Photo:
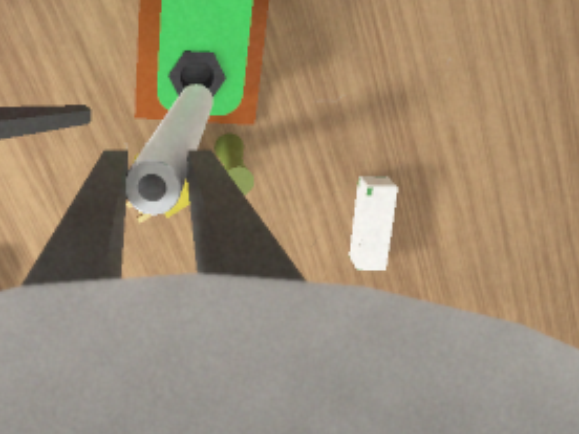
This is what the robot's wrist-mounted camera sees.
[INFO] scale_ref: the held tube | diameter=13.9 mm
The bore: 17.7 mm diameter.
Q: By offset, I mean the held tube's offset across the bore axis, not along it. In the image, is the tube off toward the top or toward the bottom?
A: Top

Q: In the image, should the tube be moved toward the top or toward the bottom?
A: Bottom

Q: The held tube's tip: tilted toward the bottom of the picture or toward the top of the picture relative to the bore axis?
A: down

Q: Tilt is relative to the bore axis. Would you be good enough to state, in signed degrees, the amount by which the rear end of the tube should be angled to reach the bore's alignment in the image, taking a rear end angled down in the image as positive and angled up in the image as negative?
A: +3°

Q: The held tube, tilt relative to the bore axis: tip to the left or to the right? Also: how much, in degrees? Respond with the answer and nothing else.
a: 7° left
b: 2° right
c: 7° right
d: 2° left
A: c
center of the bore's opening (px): (197, 77)
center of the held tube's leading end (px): (196, 101)
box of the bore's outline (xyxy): [180, 60, 213, 93]
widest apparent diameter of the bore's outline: 34 px
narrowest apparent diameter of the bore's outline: 33 px
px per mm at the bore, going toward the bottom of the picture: 1.9
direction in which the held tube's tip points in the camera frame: [0.17, -0.30, 0.94]
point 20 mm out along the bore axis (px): (198, 85)

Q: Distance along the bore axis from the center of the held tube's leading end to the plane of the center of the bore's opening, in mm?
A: Hard to tell from nearly end-on: roughly 49 to 82 mm. A side view would help.
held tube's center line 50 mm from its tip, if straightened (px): (200, 137)
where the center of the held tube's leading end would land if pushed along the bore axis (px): (191, 68)
